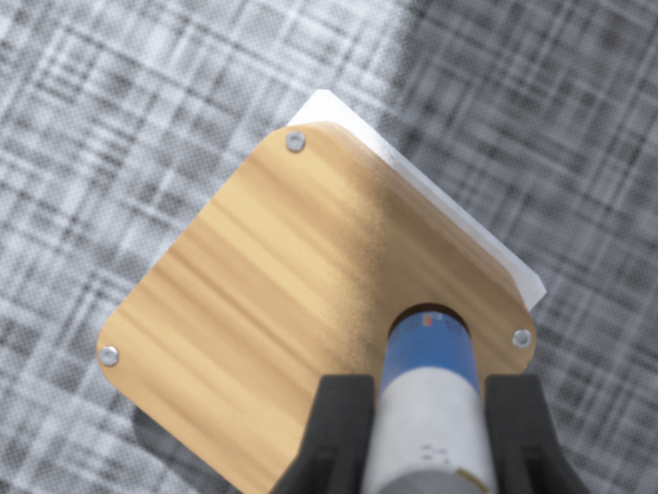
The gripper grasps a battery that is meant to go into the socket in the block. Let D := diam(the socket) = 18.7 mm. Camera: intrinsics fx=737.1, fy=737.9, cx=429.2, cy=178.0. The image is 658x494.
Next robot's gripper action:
It's lined up and straight, so push it straight in.
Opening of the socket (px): (429, 344)
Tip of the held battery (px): (429, 353)
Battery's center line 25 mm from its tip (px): (429, 401)
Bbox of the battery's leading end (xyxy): [386, 311, 472, 395]
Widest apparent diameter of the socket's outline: 85 px
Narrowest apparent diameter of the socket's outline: 82 px
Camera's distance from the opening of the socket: 16.5 cm
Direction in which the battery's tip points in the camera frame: [0.00, -0.11, 0.99]
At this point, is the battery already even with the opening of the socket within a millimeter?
No
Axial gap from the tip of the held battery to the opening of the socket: 5.5 mm
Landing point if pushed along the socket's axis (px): (429, 344)
